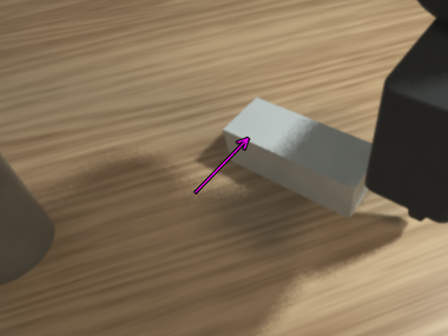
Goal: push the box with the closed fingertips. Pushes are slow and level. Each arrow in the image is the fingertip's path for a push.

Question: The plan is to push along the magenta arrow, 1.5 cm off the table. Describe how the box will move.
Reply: It slides, and turns clockwise by about 15° (seen from above).
